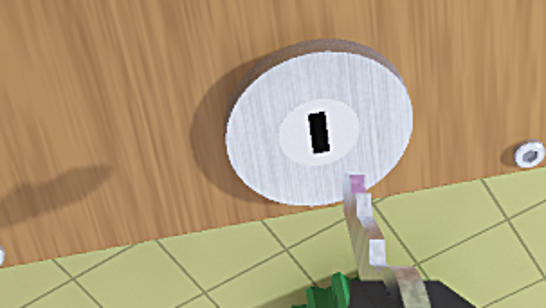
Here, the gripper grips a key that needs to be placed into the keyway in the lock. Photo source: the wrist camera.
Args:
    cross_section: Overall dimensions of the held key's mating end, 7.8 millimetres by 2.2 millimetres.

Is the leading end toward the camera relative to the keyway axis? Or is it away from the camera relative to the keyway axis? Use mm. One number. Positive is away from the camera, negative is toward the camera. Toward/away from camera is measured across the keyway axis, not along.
-5.7
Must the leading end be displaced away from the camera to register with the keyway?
Yes
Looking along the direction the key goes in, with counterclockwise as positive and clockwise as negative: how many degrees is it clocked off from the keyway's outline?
-14°
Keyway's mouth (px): (318, 132)
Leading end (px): (350, 177)
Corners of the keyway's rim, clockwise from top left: (307, 114), (325, 110), (330, 151), (313, 154)
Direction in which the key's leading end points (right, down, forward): [-0.02, -0.70, 0.71]
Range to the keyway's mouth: 21.2 cm
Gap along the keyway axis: 21.0 mm
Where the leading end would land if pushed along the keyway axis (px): (330, 100)
